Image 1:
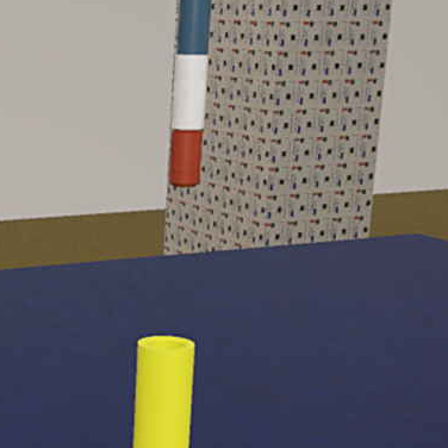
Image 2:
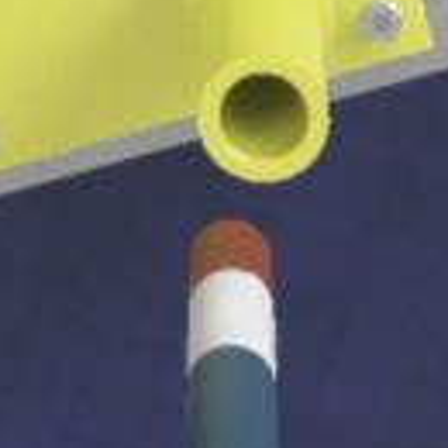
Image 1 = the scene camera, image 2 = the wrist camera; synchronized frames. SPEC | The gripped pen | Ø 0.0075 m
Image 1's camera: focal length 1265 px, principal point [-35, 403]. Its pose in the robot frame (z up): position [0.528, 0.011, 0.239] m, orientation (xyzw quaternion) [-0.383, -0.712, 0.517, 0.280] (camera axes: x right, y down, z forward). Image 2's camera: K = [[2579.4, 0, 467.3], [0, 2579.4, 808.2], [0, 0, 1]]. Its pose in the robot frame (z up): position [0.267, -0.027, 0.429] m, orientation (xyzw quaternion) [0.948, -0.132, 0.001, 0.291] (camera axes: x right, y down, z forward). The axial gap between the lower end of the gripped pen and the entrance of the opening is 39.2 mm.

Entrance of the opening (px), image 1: [166, 343]
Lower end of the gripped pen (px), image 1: [183, 185]
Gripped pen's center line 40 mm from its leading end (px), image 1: [194, 14]
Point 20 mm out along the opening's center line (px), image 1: [170, 265]
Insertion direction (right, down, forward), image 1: [0.00, 0.95, 0.31]
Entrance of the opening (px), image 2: [263, 118]
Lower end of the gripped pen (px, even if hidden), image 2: [230, 254]
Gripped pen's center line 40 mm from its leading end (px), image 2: [231, 430]
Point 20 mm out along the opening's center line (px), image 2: [265, 183]
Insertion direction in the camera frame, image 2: [-0.08, -0.55, 0.83]
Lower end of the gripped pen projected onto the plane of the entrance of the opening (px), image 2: [230, 119]
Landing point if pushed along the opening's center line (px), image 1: [175, 341]
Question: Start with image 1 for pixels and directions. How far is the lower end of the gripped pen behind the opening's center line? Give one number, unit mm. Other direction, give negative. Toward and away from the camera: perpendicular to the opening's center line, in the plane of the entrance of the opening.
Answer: 2.8
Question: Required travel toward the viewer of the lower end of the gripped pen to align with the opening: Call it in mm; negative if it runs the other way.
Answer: 2.8
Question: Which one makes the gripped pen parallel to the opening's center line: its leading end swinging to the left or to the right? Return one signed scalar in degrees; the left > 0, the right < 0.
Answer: 0
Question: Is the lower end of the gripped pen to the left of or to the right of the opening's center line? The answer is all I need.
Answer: Right
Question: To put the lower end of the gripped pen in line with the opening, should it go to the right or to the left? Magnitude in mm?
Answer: Left, 2.3 mm
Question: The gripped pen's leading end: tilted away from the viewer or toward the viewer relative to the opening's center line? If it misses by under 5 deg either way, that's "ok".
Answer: ok
